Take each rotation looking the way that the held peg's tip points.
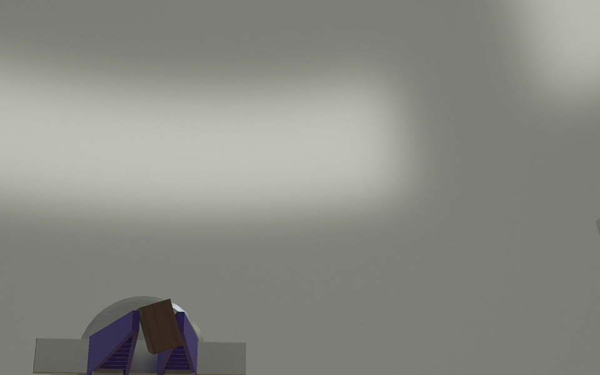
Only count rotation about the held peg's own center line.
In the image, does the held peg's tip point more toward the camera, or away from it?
toward

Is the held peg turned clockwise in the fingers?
yes
